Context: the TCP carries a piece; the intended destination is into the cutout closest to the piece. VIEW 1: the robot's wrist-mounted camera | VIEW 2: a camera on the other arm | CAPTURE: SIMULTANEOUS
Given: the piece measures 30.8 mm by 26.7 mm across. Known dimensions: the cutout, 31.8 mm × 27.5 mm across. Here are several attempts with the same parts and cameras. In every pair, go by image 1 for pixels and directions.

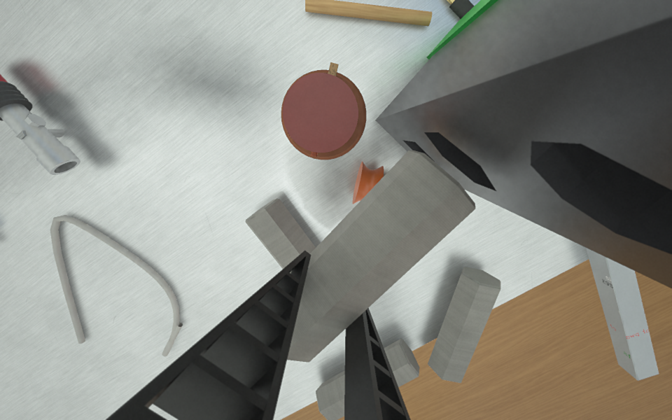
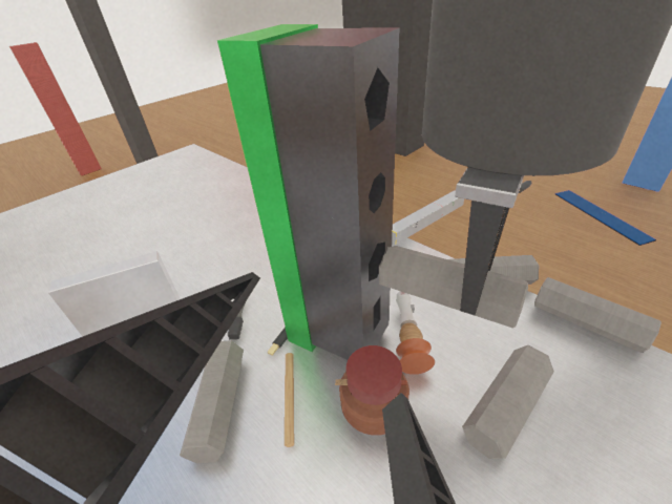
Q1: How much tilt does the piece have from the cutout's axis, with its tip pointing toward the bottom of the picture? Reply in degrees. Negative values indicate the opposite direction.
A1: 0.0

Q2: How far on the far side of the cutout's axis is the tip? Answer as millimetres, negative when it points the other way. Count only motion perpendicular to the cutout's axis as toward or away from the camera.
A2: 0.0

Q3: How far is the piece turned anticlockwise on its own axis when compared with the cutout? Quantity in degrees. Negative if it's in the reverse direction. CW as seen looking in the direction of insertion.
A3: 0.0

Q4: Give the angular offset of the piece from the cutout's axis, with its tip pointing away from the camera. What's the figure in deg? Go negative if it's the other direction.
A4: 0.0

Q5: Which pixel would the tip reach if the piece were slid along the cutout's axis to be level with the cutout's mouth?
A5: (458,160)

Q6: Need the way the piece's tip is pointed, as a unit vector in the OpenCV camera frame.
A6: [0.67, -0.71, -0.21]

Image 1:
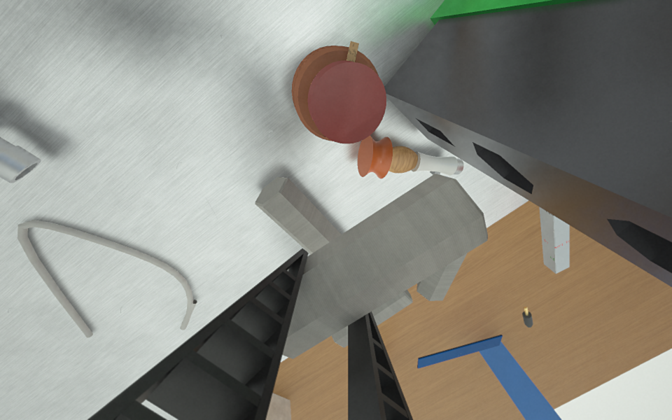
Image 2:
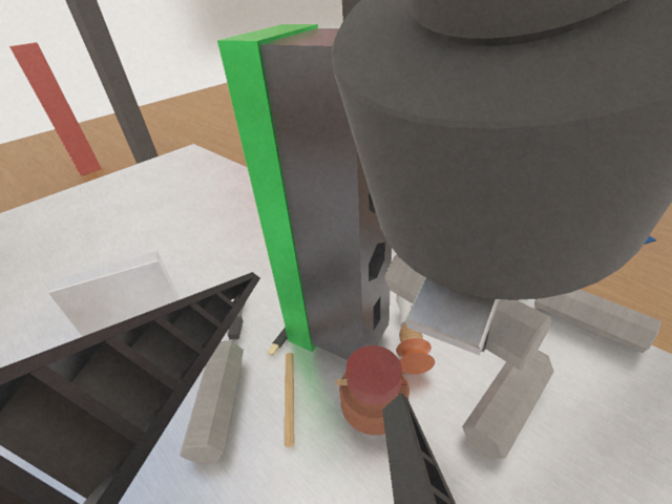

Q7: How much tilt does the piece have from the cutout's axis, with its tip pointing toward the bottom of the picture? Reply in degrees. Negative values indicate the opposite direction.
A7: +11.2

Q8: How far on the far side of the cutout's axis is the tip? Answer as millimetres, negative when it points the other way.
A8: -15.6

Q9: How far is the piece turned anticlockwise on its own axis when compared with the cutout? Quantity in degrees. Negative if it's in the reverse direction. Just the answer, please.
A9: +19.9

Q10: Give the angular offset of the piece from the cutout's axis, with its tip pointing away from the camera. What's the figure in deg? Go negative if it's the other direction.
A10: +13.7

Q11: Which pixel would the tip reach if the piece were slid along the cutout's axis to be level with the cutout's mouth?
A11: (507,161)

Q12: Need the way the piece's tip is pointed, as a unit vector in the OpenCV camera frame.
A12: [0.83, -0.55, -0.10]
